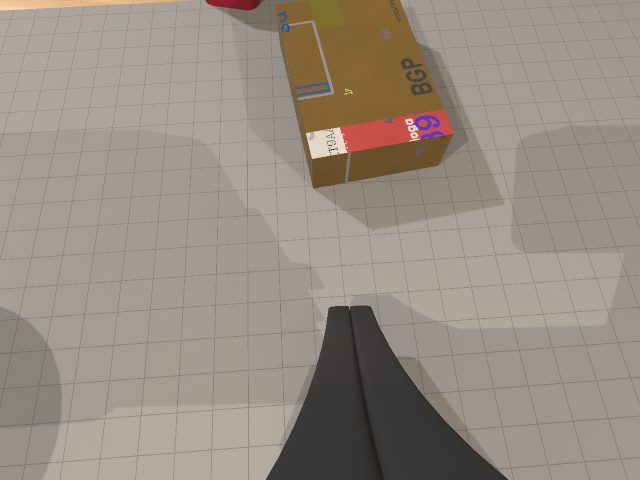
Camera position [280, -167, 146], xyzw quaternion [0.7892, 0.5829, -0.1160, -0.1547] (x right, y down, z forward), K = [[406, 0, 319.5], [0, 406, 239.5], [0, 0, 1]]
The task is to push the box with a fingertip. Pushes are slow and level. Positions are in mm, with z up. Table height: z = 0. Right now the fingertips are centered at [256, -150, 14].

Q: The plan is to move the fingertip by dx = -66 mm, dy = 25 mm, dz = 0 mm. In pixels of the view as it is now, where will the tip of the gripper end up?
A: [355, 135]

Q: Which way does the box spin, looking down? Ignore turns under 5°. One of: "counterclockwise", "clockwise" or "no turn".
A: no turn
